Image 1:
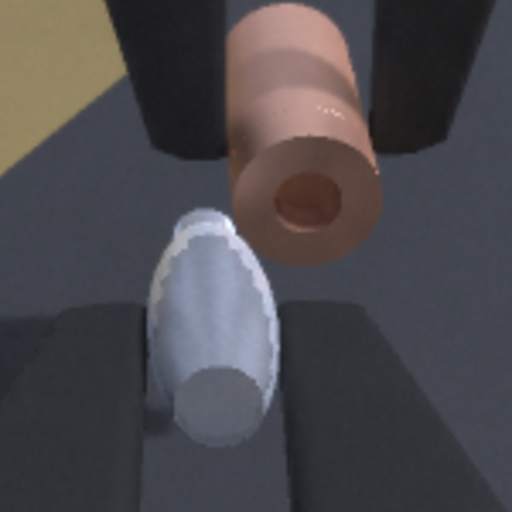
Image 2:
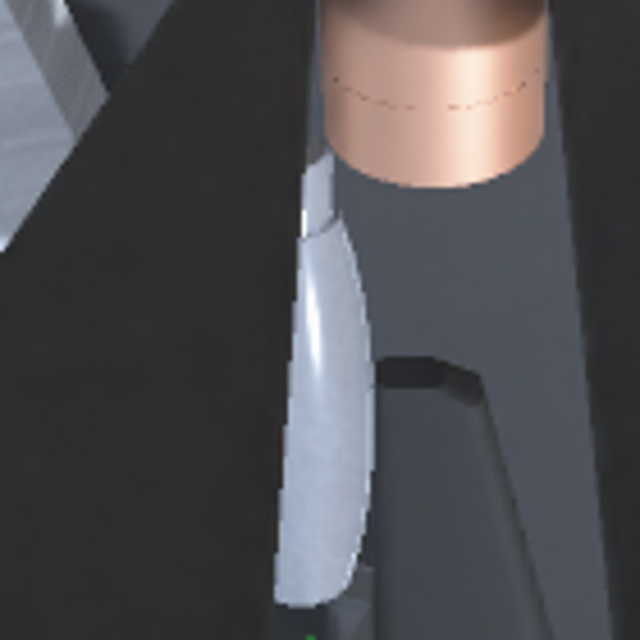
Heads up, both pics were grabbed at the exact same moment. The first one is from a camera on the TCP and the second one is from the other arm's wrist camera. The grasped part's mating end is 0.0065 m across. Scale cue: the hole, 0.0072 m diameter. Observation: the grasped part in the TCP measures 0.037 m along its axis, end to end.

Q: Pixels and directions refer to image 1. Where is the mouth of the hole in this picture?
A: (307, 202)
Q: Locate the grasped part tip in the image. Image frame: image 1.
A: (204, 237)
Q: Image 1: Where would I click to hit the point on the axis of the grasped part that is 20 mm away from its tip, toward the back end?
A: (211, 320)
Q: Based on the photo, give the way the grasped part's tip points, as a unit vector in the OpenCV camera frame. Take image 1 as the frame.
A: [-0.02, -0.39, 0.92]
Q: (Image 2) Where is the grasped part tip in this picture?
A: (285, 151)
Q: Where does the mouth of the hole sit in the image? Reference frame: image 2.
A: (434, 121)
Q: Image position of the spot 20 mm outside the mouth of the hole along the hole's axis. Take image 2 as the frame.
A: (437, 340)
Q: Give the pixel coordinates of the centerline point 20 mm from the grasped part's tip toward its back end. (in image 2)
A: (295, 389)
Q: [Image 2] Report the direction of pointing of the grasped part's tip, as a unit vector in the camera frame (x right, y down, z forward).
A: [-0.02, -0.94, -0.33]
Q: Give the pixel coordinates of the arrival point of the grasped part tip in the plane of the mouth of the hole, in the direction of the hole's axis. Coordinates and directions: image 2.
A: (283, 110)
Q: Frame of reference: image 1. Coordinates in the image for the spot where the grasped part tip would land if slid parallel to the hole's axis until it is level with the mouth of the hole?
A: (203, 219)
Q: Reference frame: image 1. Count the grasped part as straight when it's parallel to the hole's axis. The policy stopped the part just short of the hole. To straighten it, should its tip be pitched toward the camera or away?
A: Its tip should be pitched toward the camera.
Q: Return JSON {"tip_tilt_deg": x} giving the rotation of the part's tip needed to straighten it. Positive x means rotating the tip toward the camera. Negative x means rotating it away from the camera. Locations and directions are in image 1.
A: {"tip_tilt_deg": 9}
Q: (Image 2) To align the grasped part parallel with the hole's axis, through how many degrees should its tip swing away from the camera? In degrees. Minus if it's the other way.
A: -9
